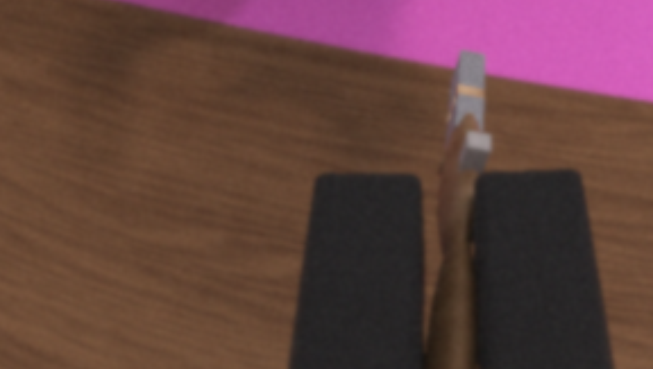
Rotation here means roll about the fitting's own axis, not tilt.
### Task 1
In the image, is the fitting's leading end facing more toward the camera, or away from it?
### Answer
Away
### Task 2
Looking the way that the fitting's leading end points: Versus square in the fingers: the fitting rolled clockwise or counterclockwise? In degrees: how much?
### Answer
13° clockwise
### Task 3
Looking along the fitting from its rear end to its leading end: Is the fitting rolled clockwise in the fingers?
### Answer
Yes
